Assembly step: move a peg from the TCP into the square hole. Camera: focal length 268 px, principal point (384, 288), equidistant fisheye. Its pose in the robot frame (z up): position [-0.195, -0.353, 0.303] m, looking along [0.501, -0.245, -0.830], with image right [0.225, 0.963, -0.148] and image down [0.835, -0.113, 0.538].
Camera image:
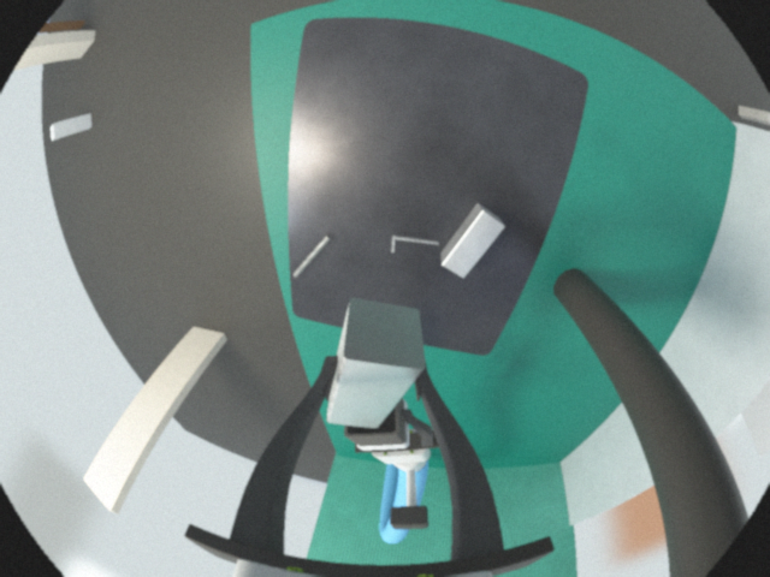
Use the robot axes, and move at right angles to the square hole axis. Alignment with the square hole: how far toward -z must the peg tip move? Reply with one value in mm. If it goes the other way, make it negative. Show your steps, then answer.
Move to the right ≈ 10.1 mm, along [0.02, 0.99, -0.10]
Move toward the bottom of the picture ≈ 2.3 mm, along [0.22, 0.10, 0.97]
z: 10.1 × -0.1 + 2.3 × 0.97 = 1.2 mm
Answer: -1.2
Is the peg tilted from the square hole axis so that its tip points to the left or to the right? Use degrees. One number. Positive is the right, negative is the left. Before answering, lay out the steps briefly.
Tip at (354, 402)
50 mm back along its center line: (366, 375)
If it were straight, that would be at (331, 375)
The difference has a component of 32.2 px to the right
At about 1.41 px/mm, that's 32.2 / 1.41 = 22.8 mm
Its tail end leans asin(22.8 / 50) = 27° that way, so its tip points to the left
Answer: -27
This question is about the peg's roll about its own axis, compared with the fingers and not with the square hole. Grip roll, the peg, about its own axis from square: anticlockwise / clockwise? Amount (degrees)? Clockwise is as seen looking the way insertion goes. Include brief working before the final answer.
Across its tip, its midline runs from (329, 398) to (378, 405)
Square in the fingers, that would run from (329, 399) to (378, 405)
So it's rolled about 0°
Answer: 0°
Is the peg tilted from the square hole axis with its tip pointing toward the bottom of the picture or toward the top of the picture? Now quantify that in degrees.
2° down
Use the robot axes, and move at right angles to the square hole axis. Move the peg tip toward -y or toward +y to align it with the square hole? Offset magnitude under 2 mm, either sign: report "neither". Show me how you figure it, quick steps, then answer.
Move to the right ≈ 10.1 mm, along [0.02, 0.99, -0.10]
Move toward the bottom of the picture ≈ 2.3 mm, along [0.22, 0.10, 0.97]
y: 10.1 × 0.99 + 2.3 × 0.1 = 10.2 mm
Answer: +y
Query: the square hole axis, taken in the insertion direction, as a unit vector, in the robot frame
[0.97, -0.04, -0.22]
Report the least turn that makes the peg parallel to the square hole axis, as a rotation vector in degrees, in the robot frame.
[6, 4, 26]
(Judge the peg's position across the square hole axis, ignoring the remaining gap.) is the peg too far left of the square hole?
yes
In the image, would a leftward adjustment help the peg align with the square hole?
No
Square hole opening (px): (371, 410)
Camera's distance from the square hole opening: 23.8 cm
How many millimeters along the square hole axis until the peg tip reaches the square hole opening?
Hard to tell from this far: about 0 to 22 mm. A closer look would settle it.
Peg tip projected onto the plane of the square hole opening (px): (360, 409)
